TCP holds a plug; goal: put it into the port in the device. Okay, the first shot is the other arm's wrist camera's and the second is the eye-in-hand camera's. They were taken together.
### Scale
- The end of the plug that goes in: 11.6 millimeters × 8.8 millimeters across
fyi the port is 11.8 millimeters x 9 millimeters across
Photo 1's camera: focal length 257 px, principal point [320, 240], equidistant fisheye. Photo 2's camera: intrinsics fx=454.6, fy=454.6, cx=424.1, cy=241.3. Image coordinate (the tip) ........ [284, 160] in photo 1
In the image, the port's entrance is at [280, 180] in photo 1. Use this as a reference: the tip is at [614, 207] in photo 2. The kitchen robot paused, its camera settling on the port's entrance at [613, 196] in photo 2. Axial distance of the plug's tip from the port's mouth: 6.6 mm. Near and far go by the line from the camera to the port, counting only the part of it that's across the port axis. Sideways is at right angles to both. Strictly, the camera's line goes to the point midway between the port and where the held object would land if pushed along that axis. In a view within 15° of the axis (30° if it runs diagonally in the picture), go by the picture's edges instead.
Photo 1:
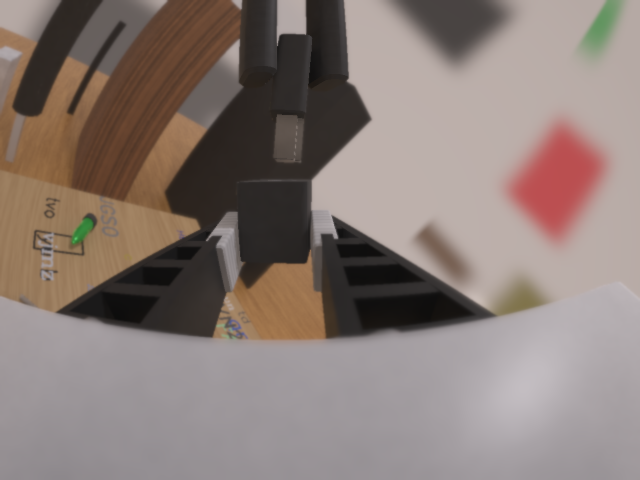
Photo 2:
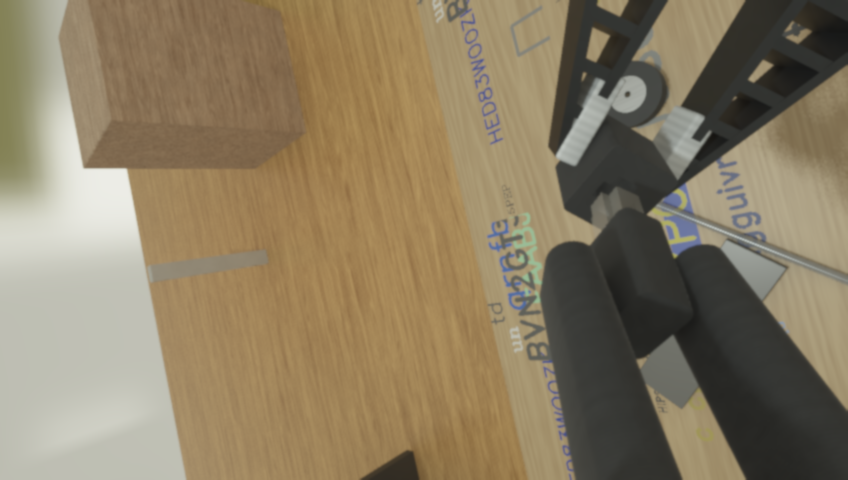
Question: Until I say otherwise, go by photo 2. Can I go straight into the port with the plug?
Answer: No. Tilt the plug's tail end 4.0° right, pivoting on its tip. Turn it 6.3° clockwise, as seen from its tail end. Move the plug 0.9 mm right and 1.2 mm away from the camera. Then push it straight in.
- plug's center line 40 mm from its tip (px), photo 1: [294, 56]
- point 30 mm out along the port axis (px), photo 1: [281, 95]
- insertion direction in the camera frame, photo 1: [-0.02, 0.97, 0.26]
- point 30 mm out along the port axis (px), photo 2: [639, 262]
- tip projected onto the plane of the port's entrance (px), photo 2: [609, 194]
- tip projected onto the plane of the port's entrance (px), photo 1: [284, 180]
